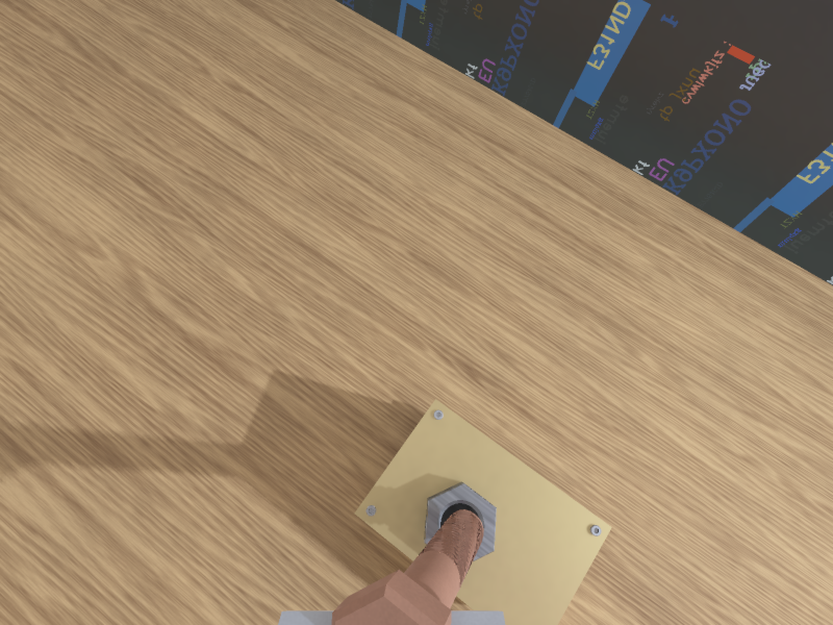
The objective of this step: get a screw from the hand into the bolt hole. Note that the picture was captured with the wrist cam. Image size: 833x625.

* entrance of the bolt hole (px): (460, 525)
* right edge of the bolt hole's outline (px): (481, 525)
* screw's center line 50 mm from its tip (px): (436, 574)
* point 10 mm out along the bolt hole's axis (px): (462, 528)
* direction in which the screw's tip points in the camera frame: [0.26, 0.16, 0.95]
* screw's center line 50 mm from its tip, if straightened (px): (479, 552)
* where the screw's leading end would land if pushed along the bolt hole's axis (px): (462, 526)
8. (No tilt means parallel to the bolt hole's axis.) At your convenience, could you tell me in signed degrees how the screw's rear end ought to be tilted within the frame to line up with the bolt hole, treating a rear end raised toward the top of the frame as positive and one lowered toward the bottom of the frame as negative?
+7°
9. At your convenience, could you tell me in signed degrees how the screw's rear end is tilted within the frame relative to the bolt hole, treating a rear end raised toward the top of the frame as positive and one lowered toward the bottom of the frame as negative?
-7°
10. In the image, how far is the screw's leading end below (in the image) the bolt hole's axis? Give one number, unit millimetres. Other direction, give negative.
0
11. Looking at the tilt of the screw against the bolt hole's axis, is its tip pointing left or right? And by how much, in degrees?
right, 15 deg
